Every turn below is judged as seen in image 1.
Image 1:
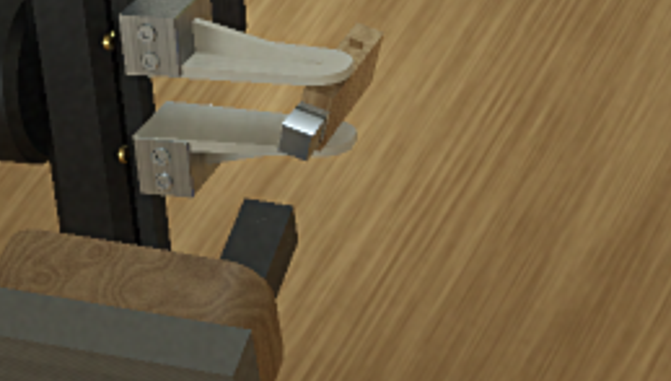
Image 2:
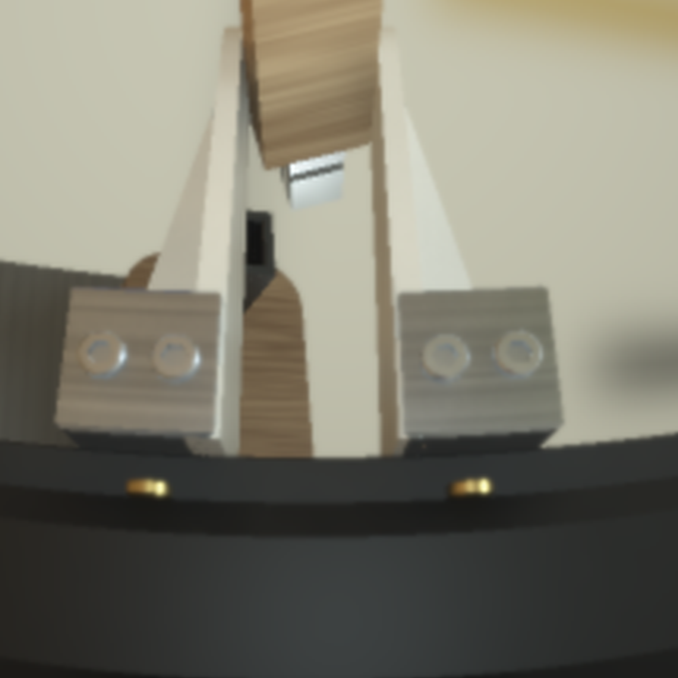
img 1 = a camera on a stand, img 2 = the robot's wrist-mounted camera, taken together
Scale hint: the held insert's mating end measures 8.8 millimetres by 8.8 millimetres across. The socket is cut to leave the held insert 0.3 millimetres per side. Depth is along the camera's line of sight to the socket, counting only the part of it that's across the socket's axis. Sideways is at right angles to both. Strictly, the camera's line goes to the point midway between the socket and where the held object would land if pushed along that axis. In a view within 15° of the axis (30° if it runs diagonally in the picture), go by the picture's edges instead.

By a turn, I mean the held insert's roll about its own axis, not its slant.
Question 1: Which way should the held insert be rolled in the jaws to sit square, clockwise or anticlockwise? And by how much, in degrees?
Anticlockwise, 16°
